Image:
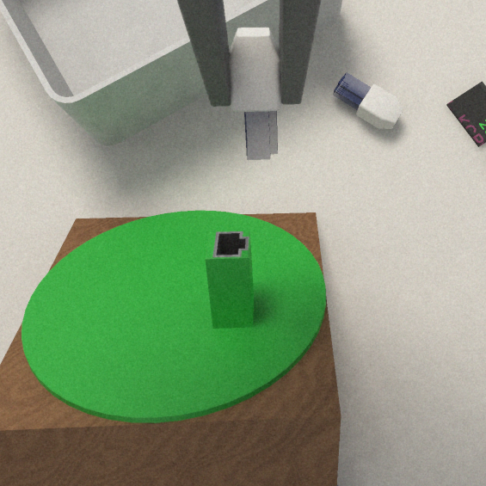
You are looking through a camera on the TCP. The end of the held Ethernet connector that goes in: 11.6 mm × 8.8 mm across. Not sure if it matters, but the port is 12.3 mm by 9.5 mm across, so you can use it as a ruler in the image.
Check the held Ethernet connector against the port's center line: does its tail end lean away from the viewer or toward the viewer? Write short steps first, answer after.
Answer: If it were straight, the held Ethernet connector would be seen about 63° from end-on
It's seen about 64° from end-on
Its tail end leans 64 - 63 = 1° away from the viewer, so its tip points toward the viewer
Answer: away
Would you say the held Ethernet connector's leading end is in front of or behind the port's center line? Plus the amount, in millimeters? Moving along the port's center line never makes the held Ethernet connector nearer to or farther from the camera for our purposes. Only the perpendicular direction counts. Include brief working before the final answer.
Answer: Tip at (258, 151), port at (228, 244)
Gap along the axis ≈ 42.0 mm
Pushed straight in, it lands at (263, 264)
Its miss has a component of 23.5 px toward the viewer
Scale that way ≈ 1.83 px/mm
Offset = 23.5 / 1.83 = 12.8 mm
Answer: 12.8 mm in front
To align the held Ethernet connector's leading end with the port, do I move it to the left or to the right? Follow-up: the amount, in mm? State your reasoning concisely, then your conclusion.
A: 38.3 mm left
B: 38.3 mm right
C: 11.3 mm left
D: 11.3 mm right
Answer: Tip at (258, 151), port at (228, 244)
Gap along the axis ≈ 42.0 mm
Pushed straight in, it lands at (263, 264)
Its miss has a component of 33.7 px to the right
Scale that way ≈ 2.99 px/mm
Offset = 33.7 / 2.99 = 11.3 mm
Answer: C
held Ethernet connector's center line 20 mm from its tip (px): (255, 84)
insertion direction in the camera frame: [0.00, 0.85, 0.52]
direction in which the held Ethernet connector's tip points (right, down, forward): [0.00, 0.87, 0.49]
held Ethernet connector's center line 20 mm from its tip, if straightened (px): (255, 85)
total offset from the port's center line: 17.1 mm
